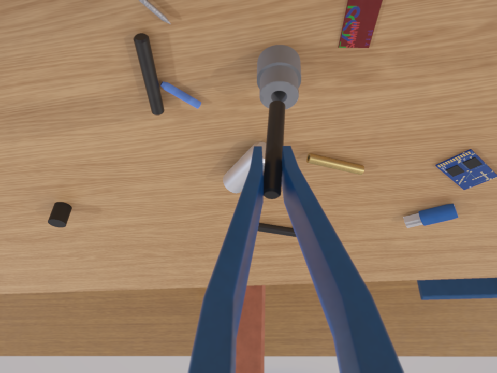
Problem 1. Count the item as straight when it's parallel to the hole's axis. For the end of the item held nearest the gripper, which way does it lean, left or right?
left
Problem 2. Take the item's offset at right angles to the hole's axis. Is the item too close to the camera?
Yes.
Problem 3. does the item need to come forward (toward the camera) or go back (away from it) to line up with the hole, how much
back, 3.2 mm
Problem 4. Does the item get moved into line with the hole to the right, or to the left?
right
